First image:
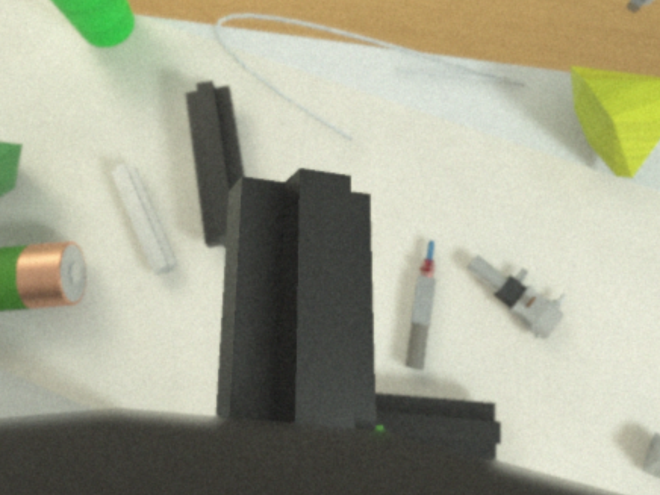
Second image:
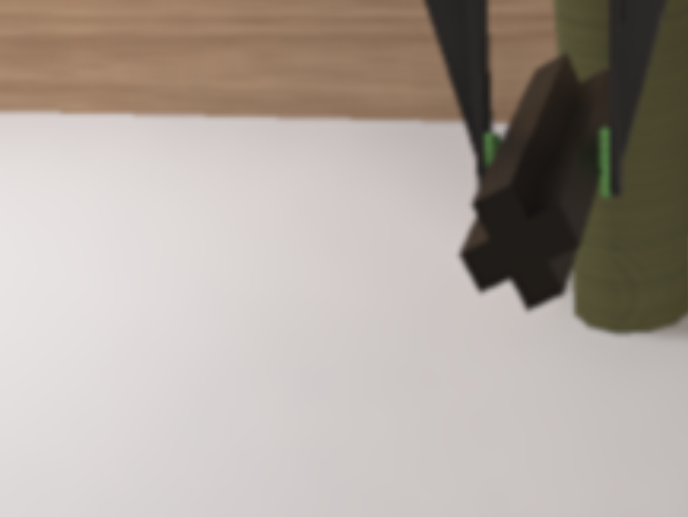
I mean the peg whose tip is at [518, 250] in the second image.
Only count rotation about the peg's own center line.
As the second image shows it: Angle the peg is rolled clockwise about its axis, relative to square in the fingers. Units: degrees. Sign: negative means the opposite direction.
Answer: -23.4
